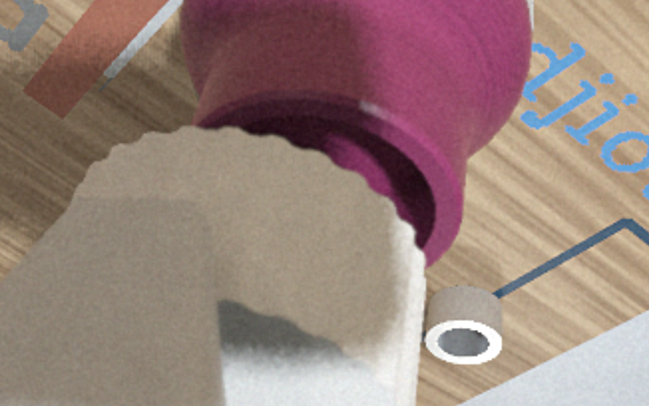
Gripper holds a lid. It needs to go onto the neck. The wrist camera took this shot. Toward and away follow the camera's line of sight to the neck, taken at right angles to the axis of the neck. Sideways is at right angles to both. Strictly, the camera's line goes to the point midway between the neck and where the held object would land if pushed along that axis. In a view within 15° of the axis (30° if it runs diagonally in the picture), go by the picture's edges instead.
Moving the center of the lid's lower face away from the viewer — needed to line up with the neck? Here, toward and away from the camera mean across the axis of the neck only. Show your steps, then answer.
Leading end at [244, 261], neck at [317, 205]
Gap along the axis ≈ 12.7 mm
Pushed straight on, it lands at [265, 184]
Its miss has a component of 7.1 px toward the viewer
Scale that way ≈ 5.22 px/mm
Offset = 7.1 / 5.22 = 1.4 mm
Answer: yes

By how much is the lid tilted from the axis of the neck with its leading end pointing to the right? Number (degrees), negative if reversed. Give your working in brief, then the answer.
Leading end at [244, 261]
10 mm back along its center line: [227, 330]
If it were straight, that would be at [227, 330]
The difference has a component of 0.0 px to the right
At about 8.85 px/mm, that's 0.0 / 8.85 = 0.0 mm
Its back end leans asin(0.0 / 10) = 0° that way
Answer: 0

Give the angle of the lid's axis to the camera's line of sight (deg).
53°

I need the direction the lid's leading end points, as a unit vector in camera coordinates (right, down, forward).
[-0.01, -0.69, 0.72]

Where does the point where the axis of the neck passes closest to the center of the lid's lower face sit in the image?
[300, 282]
